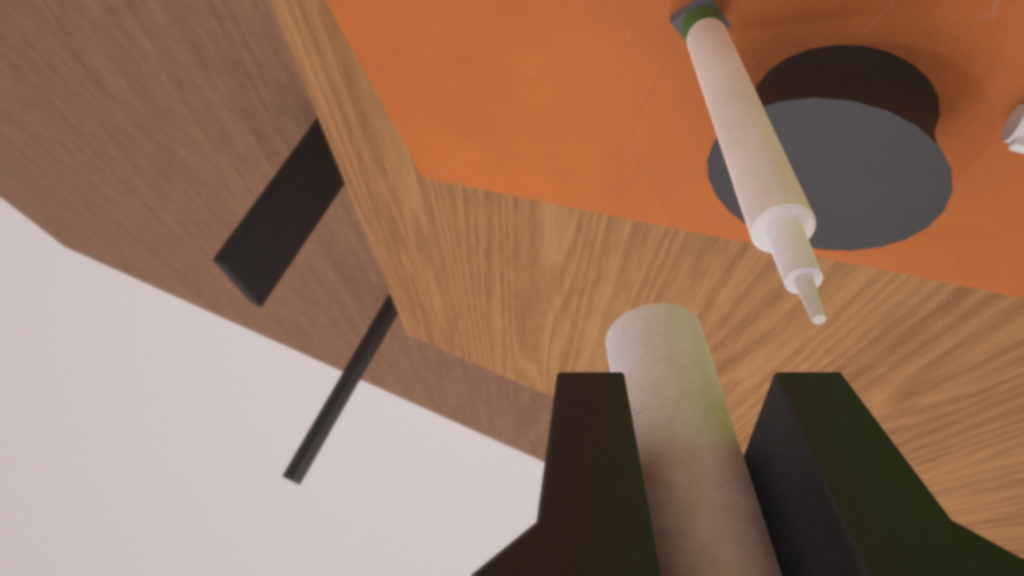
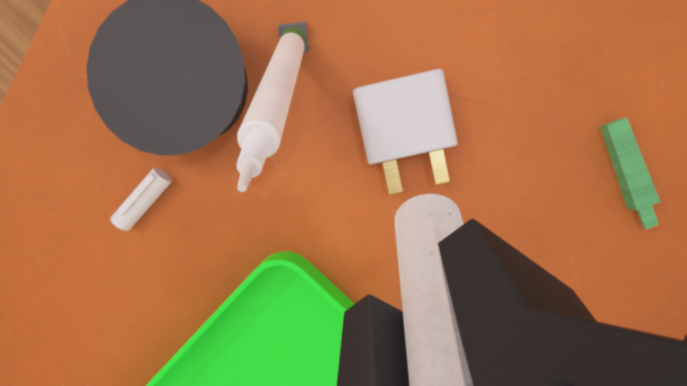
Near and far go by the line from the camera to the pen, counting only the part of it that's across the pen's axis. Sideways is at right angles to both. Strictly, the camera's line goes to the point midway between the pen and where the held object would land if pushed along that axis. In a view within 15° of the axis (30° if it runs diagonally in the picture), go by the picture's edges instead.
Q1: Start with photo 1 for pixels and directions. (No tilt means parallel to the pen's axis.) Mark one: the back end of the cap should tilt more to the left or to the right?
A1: left
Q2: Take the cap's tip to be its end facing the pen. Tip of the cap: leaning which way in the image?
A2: Left
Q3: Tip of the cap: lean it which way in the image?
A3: Right
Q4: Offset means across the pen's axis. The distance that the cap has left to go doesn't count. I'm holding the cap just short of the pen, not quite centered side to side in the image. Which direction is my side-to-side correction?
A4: Rightward.
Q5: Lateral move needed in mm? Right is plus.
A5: 20.1 mm
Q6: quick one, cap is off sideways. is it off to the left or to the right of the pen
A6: to the left
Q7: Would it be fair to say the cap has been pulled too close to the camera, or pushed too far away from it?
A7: pulled
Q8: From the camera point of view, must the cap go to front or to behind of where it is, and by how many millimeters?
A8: To behind, 32.0 mm
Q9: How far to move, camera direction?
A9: 32.0 mm away from the camera.
